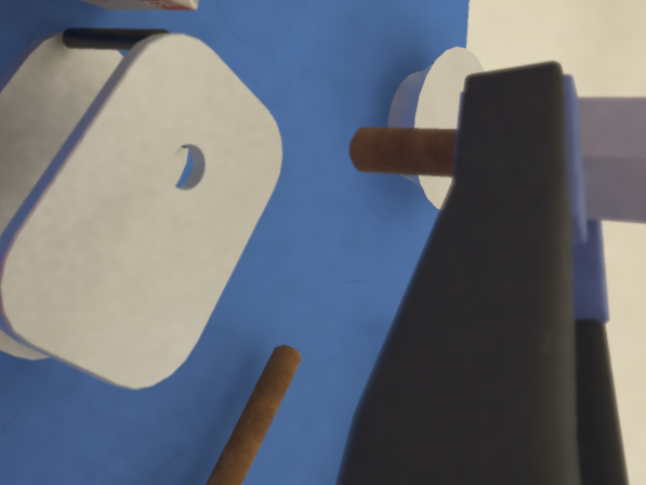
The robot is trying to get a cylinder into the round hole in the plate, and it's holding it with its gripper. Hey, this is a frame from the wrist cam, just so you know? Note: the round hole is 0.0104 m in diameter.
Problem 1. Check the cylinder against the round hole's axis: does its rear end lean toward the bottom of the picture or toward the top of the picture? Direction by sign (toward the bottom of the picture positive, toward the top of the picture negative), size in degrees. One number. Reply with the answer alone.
-2
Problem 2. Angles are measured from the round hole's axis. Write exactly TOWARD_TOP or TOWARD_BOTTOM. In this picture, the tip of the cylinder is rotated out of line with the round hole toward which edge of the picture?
TOWARD_BOTTOM
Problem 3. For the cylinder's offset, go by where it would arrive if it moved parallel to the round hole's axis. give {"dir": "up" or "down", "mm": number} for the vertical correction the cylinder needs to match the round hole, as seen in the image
{"dir": "down", "mm": 7.6}
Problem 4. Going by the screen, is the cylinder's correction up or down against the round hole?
The correction is down on the screen.
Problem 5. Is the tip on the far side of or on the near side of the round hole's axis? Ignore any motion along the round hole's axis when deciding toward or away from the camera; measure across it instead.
Far side
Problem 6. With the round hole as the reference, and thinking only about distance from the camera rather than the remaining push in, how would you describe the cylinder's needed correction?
Closer to the camera
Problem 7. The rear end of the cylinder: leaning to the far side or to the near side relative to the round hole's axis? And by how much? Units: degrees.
1° to the near side
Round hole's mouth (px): (187, 167)
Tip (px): (357, 149)
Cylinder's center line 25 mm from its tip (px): (463, 153)
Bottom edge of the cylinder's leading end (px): (356, 164)
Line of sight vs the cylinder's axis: 54°
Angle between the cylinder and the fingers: 73°
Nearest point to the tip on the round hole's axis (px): (340, 185)
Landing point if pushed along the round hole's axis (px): (207, 135)
